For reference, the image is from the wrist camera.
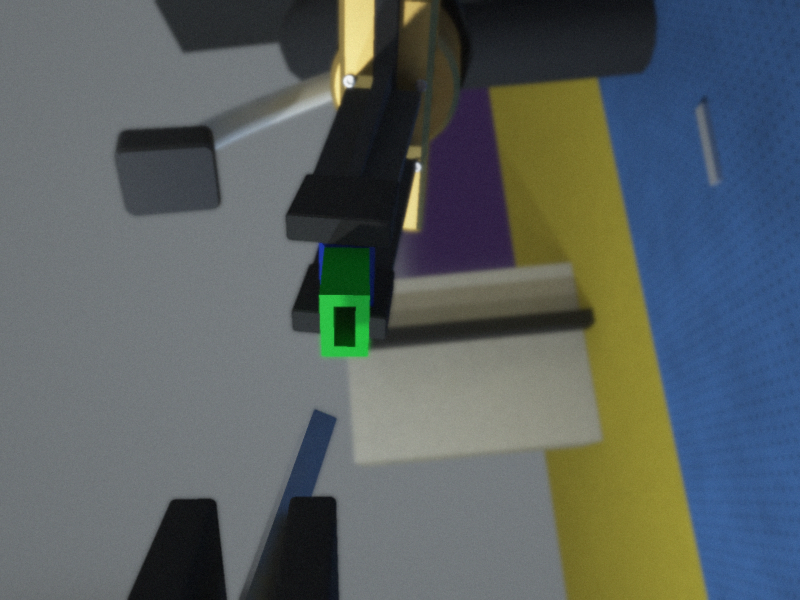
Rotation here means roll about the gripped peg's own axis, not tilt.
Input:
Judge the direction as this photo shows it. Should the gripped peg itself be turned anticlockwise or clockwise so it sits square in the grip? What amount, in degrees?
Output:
Anticlockwise, 20 degrees
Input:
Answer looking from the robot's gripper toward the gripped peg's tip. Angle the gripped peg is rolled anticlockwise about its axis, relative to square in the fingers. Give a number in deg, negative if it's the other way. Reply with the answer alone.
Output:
-20
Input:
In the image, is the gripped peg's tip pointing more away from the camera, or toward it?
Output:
Away
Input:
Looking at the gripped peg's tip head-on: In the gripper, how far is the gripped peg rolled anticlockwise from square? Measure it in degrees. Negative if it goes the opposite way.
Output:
20
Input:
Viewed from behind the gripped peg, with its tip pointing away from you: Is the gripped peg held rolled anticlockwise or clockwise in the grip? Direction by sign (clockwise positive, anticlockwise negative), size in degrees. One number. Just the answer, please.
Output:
20
